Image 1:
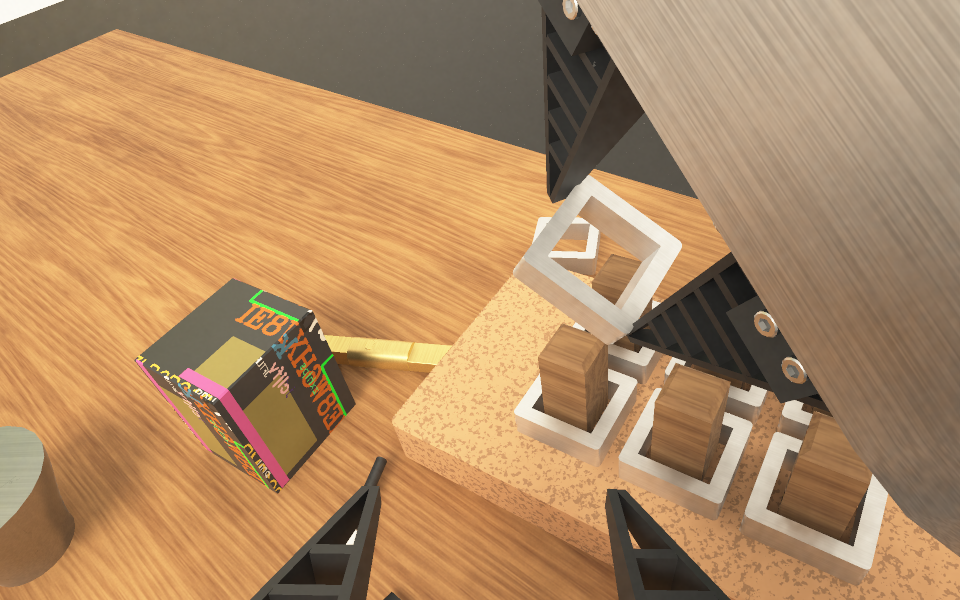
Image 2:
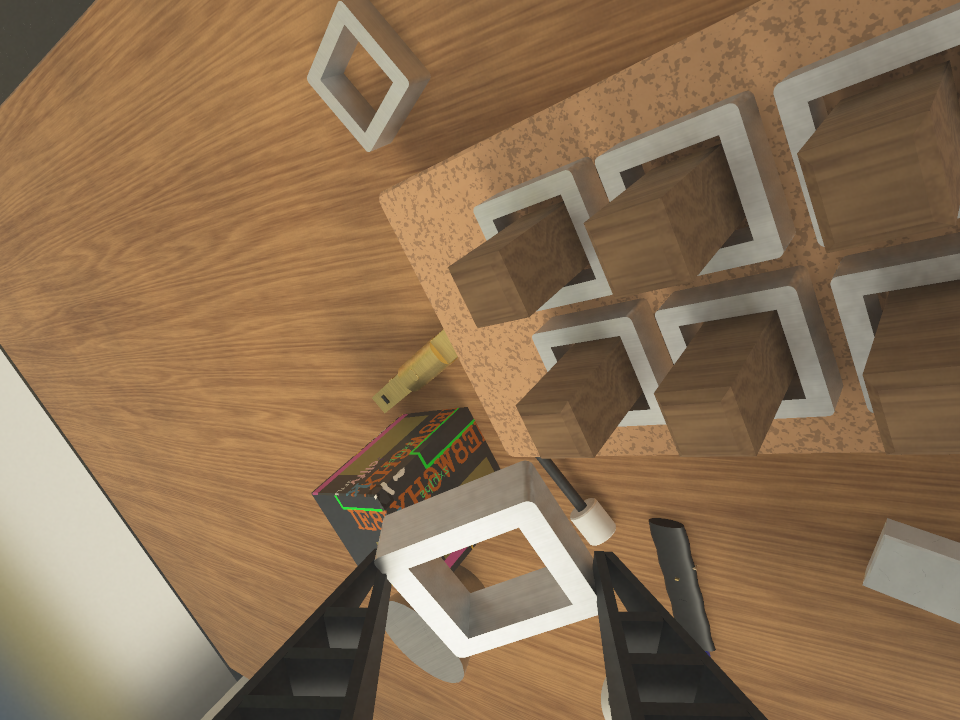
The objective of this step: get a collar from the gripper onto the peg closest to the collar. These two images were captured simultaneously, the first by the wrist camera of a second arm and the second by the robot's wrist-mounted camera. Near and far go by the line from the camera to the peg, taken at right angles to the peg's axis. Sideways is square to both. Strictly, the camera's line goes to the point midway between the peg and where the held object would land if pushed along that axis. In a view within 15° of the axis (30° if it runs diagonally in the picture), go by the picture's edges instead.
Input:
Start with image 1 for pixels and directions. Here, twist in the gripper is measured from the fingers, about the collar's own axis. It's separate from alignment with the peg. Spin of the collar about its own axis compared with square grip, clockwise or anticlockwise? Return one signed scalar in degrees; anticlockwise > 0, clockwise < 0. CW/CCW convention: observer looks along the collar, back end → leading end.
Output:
28
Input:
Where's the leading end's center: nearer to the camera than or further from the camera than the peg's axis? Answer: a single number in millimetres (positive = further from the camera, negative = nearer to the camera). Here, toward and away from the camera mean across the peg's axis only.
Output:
-4.2
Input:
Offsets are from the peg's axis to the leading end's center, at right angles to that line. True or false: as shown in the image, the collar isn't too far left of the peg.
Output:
True
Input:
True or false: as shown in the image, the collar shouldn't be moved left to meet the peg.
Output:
False
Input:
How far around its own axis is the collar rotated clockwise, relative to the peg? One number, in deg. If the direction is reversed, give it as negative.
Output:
0
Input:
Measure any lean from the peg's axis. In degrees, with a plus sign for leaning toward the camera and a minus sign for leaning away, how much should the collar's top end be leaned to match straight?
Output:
-26°
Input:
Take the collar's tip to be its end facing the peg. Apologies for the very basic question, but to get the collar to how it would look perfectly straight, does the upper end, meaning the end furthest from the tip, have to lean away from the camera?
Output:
Yes
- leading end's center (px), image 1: (589, 266)
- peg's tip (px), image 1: (572, 343)
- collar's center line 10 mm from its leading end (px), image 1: (604, 251)
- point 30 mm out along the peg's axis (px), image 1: (568, 271)
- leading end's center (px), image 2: (492, 542)
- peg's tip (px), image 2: (549, 435)
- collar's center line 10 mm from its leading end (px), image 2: (491, 583)
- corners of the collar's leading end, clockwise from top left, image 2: (380, 516), (528, 457), (599, 566), (461, 613)
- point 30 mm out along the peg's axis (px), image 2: (479, 519)
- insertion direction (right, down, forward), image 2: [0.56, -0.50, 0.66]
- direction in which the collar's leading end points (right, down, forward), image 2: [0.02, -0.51, 0.86]
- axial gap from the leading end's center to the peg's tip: 35.1 mm
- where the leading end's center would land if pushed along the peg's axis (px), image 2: (575, 437)
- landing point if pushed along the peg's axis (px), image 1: (592, 353)
